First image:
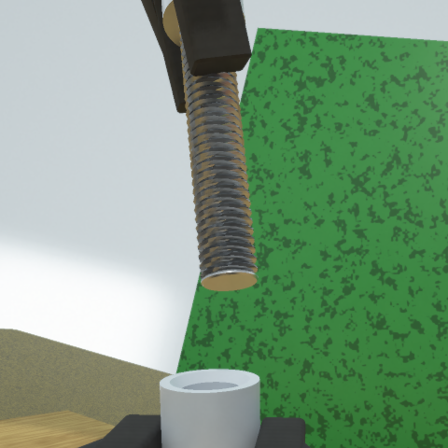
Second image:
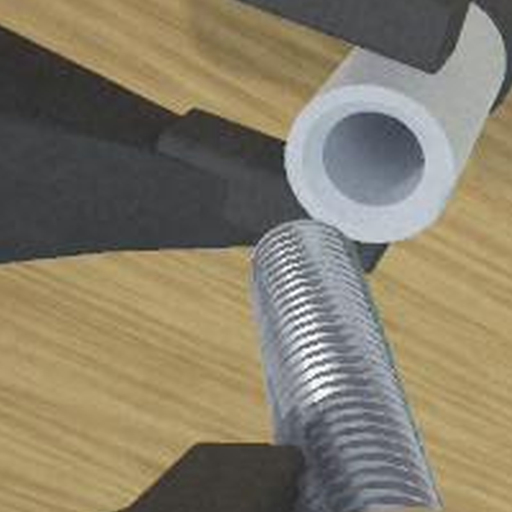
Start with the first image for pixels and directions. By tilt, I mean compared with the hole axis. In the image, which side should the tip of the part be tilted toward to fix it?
Left
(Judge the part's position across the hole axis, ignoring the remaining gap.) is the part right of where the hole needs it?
yes
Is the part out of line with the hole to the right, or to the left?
right
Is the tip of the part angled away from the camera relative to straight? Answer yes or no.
no
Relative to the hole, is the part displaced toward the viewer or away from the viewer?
Toward the viewer
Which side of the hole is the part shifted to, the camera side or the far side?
The camera side, 2 mm.
